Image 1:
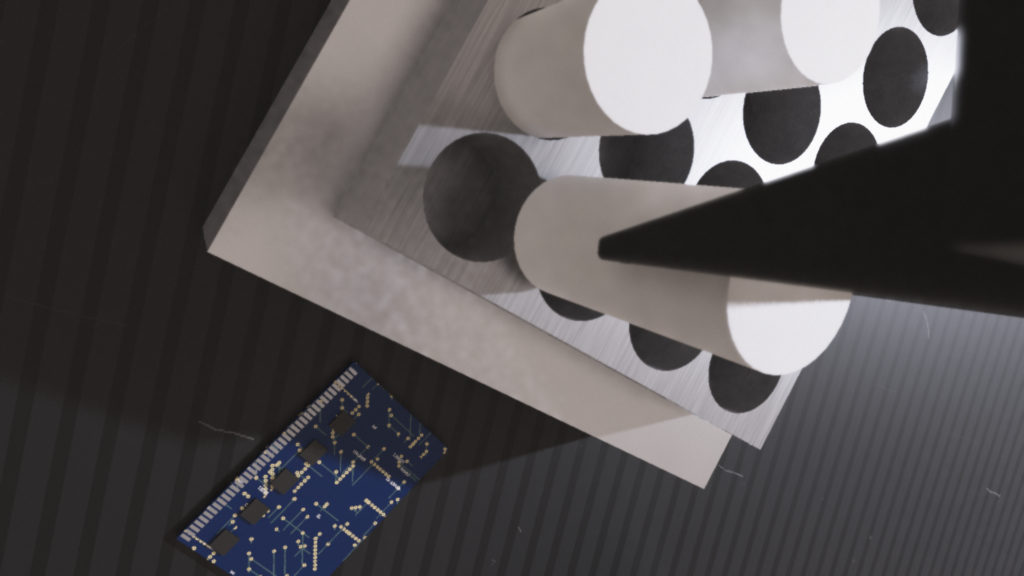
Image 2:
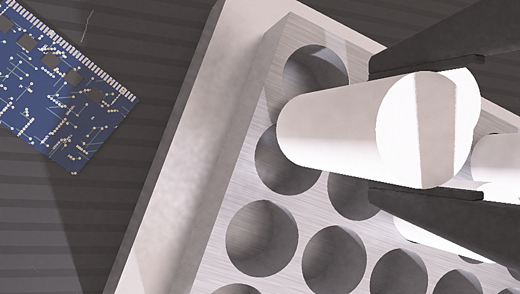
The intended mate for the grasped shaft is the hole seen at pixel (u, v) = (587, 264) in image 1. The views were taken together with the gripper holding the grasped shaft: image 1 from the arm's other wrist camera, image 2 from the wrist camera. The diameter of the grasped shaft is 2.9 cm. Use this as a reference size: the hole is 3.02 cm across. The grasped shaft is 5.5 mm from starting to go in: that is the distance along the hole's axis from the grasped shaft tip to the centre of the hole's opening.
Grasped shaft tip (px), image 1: (566, 235)
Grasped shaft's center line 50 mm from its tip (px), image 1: (718, 269)
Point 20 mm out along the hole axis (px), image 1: (633, 276)
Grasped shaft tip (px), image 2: (310, 130)
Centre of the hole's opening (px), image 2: (290, 157)
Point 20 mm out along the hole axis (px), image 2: (312, 158)
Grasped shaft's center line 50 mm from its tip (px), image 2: (386, 130)
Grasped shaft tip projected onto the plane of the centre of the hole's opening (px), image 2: (304, 130)
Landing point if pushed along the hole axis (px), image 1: (555, 233)

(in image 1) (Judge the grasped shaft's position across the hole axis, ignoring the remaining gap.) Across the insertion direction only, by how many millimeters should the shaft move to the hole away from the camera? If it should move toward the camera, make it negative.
+11.4 mm

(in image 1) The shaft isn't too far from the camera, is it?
No, it isn't.

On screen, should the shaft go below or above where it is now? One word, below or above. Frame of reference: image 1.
below

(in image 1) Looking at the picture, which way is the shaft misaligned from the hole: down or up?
Up

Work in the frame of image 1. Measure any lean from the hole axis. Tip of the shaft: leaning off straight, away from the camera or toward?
Toward

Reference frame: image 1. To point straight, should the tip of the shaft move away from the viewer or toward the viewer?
away
